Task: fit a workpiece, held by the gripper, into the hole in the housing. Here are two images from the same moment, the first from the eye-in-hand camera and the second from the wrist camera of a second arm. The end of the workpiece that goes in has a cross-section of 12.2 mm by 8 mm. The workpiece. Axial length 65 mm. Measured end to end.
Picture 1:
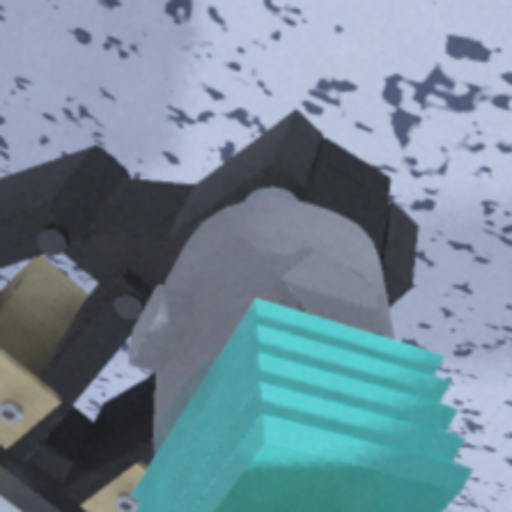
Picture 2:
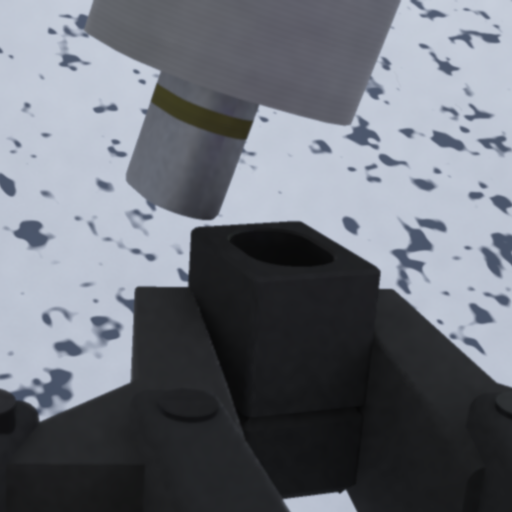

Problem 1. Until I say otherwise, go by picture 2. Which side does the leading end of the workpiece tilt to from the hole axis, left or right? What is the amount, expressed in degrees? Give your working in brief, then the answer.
Leading end at (169,198)
10 mm back along its center line: (203,102)
If it were straight, that would be at (174,97)
The difference has a component of 29.7 px right
At about 10.44 px/mm, that's 29.7 / 10.44 = 2.8 mm
Its tail end leans asin(2.8 / 10) = 16° that way, so its leading end points left
Answer: Left, 16°
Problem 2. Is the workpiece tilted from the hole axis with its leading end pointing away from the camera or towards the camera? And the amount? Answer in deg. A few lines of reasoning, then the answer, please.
If it were straight, the workpiece would be seen about 75° from end-on
It's seen about 78° from end-on
Its tail end leans 78 - 75 = 3° away from the camera, so its leading end points towards the camera
Answer: Towards, 3°
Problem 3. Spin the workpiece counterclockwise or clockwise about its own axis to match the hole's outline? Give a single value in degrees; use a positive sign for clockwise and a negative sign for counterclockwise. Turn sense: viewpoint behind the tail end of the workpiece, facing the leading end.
4
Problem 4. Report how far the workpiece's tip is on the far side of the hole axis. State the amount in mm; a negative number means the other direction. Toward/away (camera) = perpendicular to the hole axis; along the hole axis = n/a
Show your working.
Picture 2: leading end at (169,198), hole at (280,246)
Picture 1: leading end at (264,221), hole at (311,271)
Let g be the gap along the axis, d the offset away from picture 2's camera, and s the offset to the right in picture 2
s ≈ -11.1 mm
In picture 2 it looks 3.9 mm out along the axis: 0.96 g + 0.29 d + 0.02 s = 3.9
In picture 1 it looks -4.9 mm out along the axis: 0.53 g - 0.62 d + 0.58 s = -4.9
Solving: g = 4.0 mm, d = 0.9 mm
Answer: 0.9
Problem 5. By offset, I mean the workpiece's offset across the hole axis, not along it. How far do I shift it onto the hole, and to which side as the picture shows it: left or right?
11.1 mm to the right
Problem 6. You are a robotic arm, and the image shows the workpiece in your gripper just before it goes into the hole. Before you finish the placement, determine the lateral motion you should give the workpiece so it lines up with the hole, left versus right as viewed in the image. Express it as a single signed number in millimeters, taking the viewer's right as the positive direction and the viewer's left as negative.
+11.1 mm
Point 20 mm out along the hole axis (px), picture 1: (289,357)
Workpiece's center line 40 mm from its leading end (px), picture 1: (282,478)
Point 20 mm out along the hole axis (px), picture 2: (297,38)
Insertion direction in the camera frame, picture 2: [-0.01, 0.95, 0.32]
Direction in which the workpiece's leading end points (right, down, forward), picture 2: [-0.30, 0.91, 0.30]
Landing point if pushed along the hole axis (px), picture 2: (167,237)
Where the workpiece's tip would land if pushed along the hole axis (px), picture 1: (269,207)
